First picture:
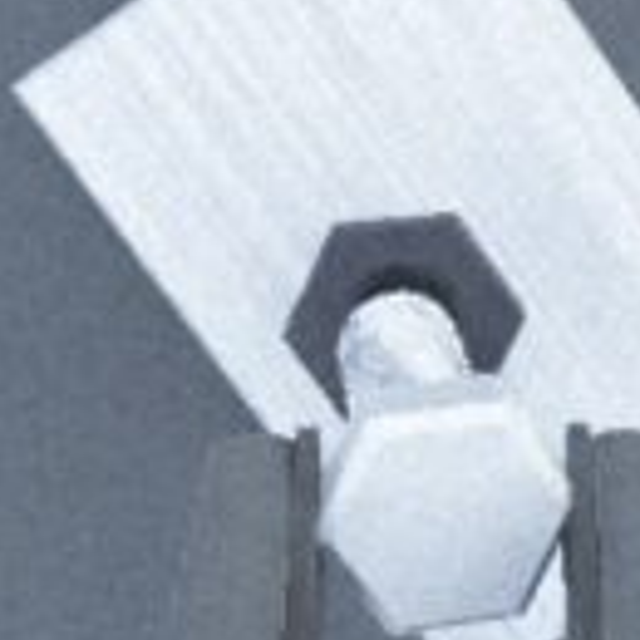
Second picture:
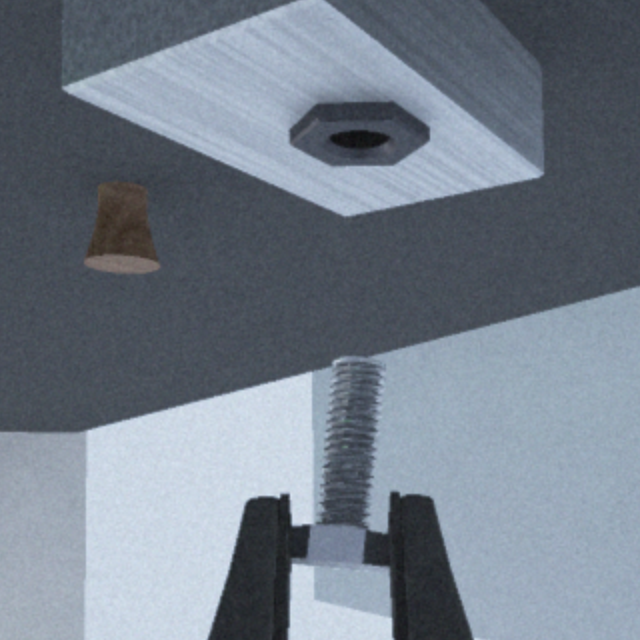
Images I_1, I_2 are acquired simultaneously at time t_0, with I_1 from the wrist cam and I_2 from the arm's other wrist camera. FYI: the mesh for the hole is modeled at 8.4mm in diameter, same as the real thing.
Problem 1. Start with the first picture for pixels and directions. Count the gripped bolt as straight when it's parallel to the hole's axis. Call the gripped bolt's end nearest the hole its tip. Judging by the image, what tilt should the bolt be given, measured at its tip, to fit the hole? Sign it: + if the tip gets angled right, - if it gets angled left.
7°
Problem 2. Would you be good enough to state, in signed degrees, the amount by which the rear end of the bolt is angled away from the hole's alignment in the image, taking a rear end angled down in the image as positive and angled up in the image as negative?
+6°
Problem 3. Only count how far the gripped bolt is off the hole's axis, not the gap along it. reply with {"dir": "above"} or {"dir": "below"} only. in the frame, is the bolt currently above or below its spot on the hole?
{"dir": "above"}
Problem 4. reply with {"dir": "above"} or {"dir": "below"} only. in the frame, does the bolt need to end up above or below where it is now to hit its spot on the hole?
{"dir": "below"}
